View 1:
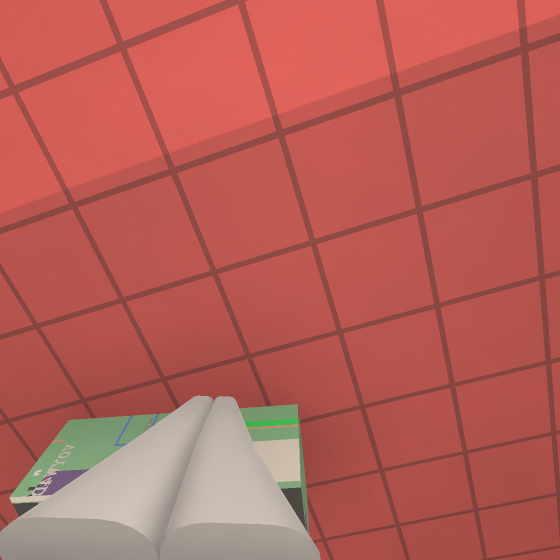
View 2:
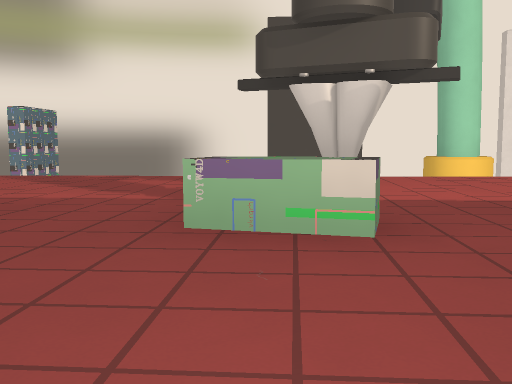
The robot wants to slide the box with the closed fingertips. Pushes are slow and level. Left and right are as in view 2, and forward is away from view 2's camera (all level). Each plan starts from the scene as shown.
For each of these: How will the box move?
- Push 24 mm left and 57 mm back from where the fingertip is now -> It slides, and turns clockwise by about 50° (seen from above).
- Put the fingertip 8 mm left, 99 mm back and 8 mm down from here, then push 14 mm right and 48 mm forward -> It slides, and turns counterclockwise by about 25° (seen from above).
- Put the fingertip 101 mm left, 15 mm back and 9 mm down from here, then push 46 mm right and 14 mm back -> It slides along with almost no turn.
